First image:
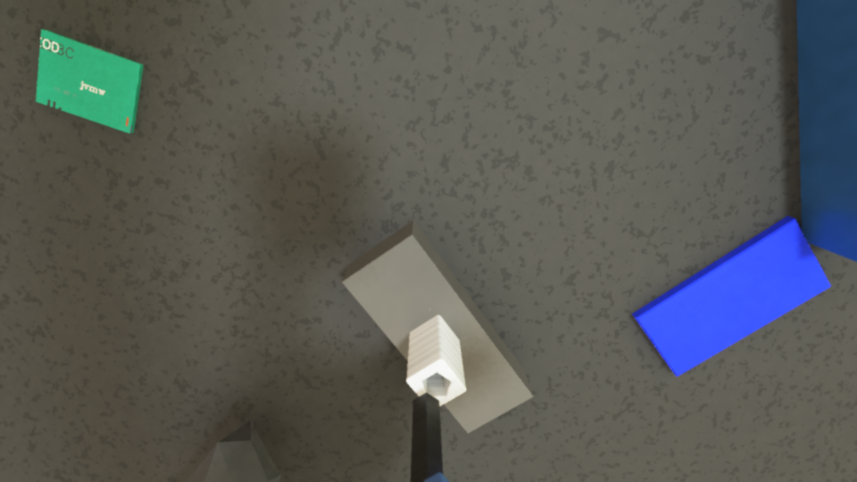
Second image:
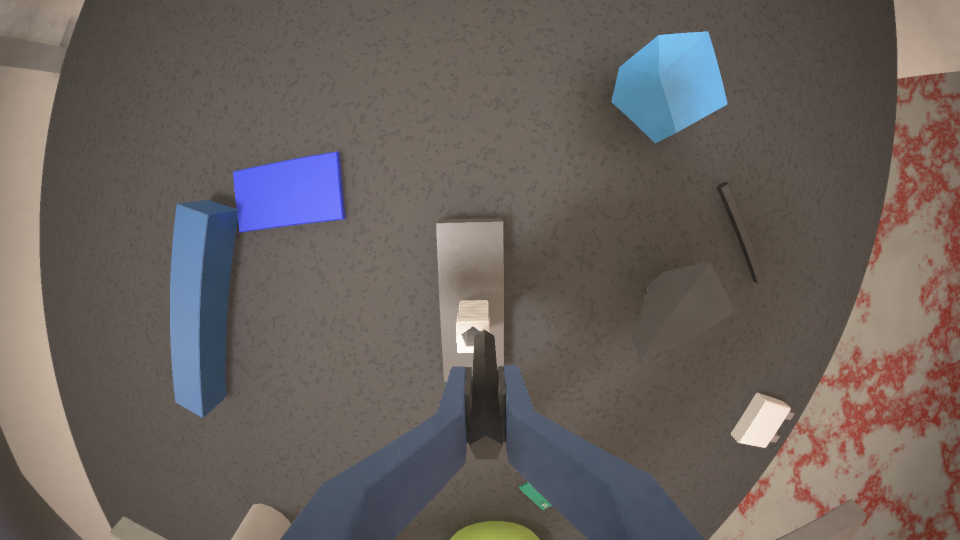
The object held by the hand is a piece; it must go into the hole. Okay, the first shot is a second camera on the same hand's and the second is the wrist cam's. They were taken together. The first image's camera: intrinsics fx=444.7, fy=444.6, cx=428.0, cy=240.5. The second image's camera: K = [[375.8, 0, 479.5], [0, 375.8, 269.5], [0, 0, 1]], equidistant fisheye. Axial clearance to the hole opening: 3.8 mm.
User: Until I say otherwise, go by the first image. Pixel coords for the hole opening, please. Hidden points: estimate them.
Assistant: (436, 386)

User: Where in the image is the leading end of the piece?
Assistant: (426, 403)

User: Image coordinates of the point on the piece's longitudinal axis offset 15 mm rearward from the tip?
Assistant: (426, 440)

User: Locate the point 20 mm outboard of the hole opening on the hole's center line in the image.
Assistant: (438, 433)

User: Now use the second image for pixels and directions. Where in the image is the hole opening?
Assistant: (473, 337)

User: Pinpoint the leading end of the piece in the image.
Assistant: (484, 339)

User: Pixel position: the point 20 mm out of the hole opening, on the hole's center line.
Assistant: (472, 359)

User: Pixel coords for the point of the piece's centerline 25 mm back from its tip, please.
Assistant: (484, 368)

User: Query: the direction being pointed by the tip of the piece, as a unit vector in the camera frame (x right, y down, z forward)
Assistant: [0.01, -0.22, 0.97]

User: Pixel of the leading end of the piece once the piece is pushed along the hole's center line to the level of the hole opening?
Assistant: (484, 335)

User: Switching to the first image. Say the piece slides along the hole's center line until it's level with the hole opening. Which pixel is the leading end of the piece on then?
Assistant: (426, 395)

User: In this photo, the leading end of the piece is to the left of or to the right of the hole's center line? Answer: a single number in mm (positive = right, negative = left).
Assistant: -3

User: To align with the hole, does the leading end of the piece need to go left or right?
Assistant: Right

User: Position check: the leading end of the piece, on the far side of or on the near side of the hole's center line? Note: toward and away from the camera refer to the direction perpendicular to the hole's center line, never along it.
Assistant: Far side

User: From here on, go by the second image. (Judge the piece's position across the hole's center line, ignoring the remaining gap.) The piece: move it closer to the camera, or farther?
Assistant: Farther
